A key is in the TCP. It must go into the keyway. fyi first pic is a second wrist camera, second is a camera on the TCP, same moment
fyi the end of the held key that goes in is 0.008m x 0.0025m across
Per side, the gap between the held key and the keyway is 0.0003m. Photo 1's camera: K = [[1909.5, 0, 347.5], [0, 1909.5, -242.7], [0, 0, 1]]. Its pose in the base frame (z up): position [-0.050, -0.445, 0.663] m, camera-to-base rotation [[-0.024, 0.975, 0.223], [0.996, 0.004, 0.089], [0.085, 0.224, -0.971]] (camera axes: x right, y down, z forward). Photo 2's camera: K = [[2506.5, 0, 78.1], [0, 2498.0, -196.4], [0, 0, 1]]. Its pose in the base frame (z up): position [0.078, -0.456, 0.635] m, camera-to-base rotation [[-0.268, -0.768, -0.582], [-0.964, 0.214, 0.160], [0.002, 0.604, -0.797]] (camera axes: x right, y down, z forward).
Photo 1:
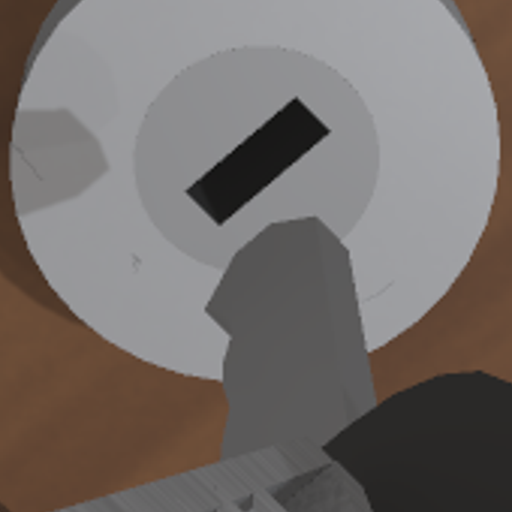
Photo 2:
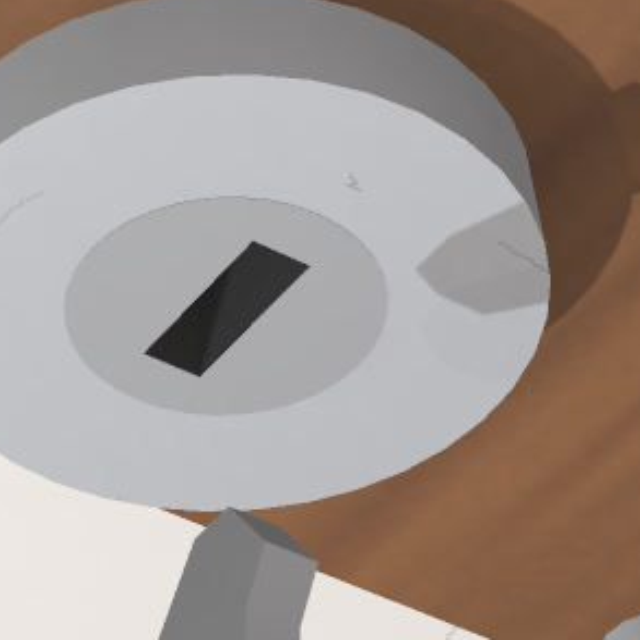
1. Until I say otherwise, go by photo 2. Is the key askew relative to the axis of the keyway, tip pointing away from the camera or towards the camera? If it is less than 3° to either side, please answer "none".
none
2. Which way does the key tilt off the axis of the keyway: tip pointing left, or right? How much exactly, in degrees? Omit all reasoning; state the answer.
0.1° right
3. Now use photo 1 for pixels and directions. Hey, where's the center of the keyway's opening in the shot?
[257, 161]
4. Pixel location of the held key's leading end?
[268, 254]
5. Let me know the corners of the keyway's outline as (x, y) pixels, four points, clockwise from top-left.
[184, 190], [296, 95], [331, 131], [219, 226]
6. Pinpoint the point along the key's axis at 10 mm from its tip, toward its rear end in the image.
[278, 358]
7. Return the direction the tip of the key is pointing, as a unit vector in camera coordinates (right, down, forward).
[-0.09, -0.22, 0.97]
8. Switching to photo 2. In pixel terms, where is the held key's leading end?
[237, 532]
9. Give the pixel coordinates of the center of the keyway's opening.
[225, 309]
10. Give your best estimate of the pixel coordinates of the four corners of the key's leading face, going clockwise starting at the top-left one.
[194, 538], [228, 506], [280, 527], [246, 558]
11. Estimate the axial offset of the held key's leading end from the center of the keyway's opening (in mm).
11
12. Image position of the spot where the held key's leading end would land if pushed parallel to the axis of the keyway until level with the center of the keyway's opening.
[223, 312]
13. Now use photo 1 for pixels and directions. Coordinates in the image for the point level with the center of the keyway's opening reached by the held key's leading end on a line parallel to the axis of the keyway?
[259, 158]
